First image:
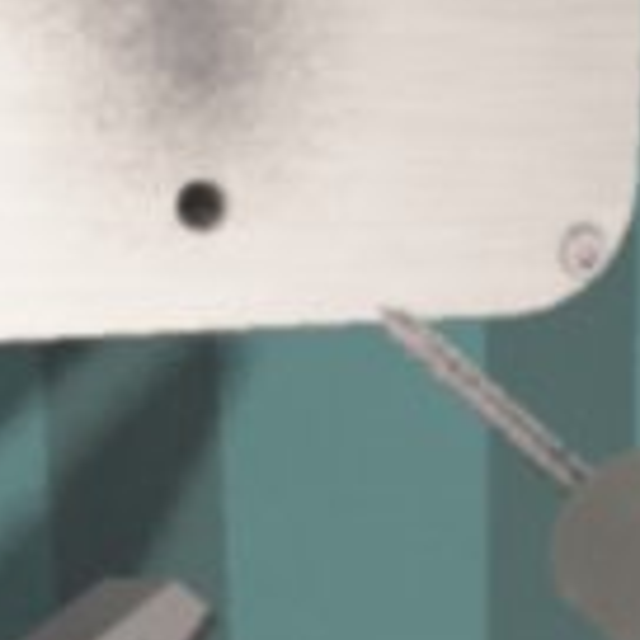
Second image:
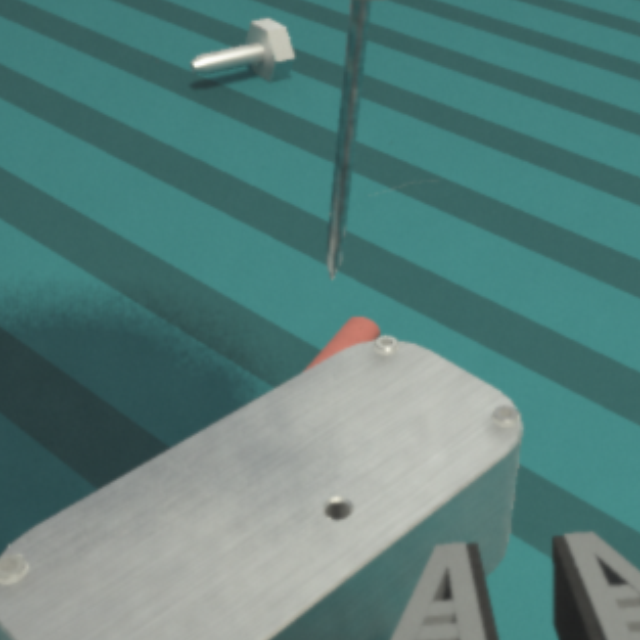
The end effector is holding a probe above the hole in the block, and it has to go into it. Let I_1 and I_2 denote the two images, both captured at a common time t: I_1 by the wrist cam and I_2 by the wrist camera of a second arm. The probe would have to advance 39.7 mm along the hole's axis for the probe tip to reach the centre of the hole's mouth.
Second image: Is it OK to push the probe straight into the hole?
No. Tilt the probe's tail end 6° left and 4° to the far side, pivoting on its leading end. Shift the probe 0.7 mm to the near side. Then push it straight in.
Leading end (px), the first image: (381, 307)
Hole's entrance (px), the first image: (201, 206)
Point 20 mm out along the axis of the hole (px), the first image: (282, 257)
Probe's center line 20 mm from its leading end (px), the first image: (502, 415)
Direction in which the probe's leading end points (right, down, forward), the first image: [-0.50, -0.41, 0.77]
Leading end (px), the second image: (331, 278)
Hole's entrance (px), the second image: (338, 508)
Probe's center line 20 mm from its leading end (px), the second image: (346, 135)
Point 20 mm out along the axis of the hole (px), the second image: (335, 404)
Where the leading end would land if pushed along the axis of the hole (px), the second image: (337, 504)
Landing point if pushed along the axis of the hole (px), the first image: (207, 199)
